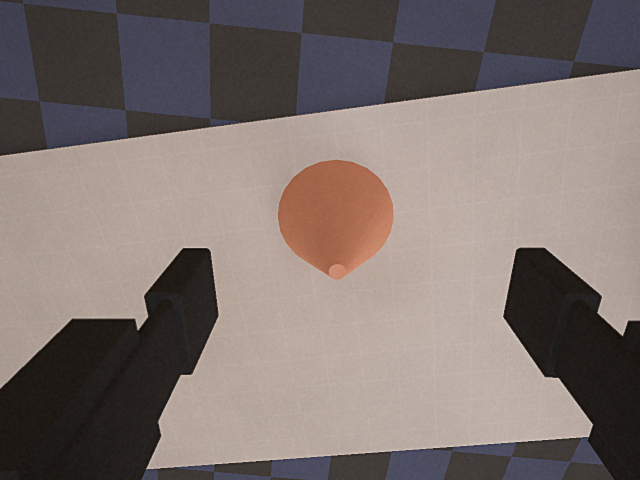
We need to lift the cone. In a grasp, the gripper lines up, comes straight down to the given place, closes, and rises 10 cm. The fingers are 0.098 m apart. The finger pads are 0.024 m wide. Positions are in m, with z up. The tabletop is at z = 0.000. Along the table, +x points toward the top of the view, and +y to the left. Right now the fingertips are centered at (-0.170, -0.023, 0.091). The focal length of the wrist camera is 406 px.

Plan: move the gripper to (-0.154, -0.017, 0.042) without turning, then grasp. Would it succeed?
No

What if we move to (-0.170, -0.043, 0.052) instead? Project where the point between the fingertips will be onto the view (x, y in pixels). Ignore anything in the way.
(400, 239)

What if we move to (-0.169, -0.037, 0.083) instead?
(397, 270)

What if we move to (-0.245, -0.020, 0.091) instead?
(346, 445)

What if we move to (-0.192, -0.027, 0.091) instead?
(370, 337)

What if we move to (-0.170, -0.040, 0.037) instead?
(389, 226)

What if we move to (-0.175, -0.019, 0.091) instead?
(348, 296)

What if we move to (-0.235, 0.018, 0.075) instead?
(257, 395)

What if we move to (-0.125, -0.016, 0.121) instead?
(345, 172)
